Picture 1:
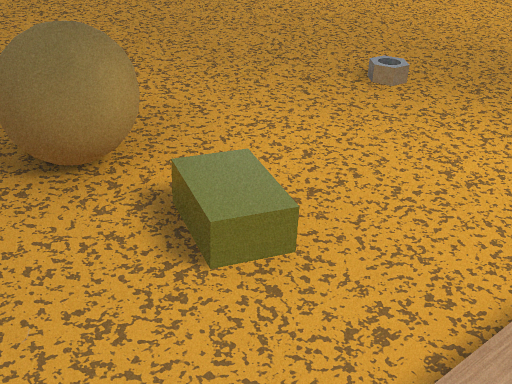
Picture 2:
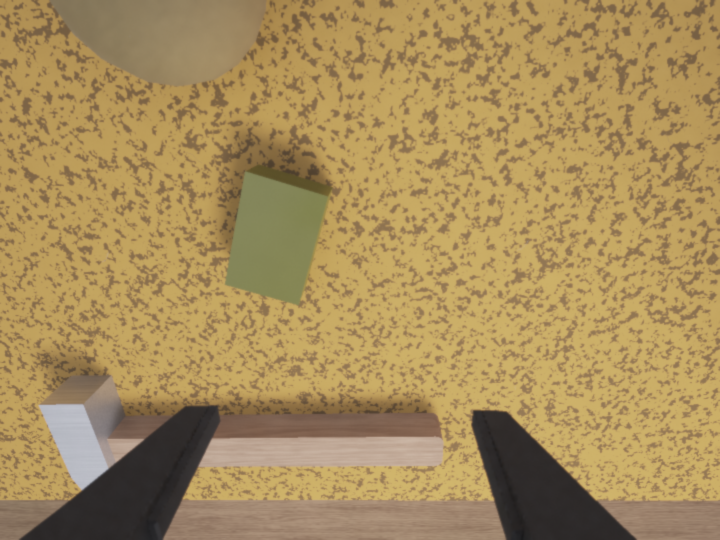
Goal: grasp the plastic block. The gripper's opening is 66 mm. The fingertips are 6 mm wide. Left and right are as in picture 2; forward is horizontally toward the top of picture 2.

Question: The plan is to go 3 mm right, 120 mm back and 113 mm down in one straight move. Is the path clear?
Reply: No
